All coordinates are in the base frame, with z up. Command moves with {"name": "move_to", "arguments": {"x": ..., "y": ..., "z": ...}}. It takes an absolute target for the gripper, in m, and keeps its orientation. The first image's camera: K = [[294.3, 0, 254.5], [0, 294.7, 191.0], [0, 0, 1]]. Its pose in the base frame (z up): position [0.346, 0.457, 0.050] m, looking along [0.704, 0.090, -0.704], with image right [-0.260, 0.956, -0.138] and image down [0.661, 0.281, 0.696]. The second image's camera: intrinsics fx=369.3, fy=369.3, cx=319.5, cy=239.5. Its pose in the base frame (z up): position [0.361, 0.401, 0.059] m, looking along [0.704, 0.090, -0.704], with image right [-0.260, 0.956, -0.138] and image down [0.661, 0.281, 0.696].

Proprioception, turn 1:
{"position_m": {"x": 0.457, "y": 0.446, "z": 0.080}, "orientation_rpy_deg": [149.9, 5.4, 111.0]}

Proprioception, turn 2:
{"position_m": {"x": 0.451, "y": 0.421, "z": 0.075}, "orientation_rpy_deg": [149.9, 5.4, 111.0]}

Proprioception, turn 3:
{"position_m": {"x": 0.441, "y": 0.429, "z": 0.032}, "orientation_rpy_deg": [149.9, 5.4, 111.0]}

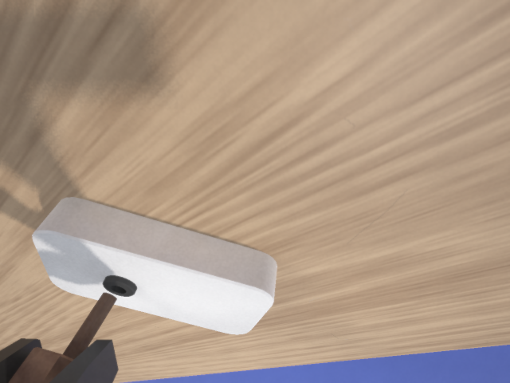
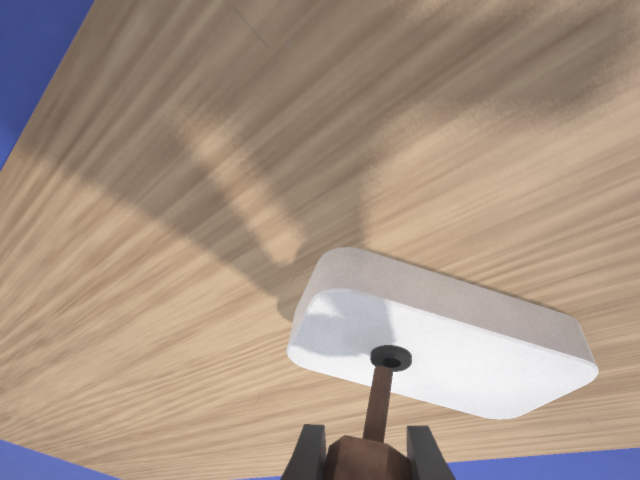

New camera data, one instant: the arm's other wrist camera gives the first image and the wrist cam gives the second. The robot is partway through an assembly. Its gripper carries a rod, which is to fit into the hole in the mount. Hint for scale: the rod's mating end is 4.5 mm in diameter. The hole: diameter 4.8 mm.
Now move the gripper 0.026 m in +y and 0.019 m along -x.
{"name": "move_to", "arguments": {"x": 0.422, "y": 0.455, "z": 0.032}}
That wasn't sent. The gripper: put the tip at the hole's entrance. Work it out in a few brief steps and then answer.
Now at {"x": 0.441, "y": 0.429, "z": 0.032}
Move by {"x": -0.001, "y": 0.002, "z": -0.002}
x: 0.441 - 0.001 = 0.440
y: 0.429 + 0.002 = 0.431
z: 0.032 - 0.002 = 0.030
So: {"name": "move_to", "arguments": {"x": 0.440, "y": 0.431, "z": 0.030}}
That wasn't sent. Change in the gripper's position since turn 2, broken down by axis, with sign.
{"x": -0.010, "y": 0.008, "z": -0.043}
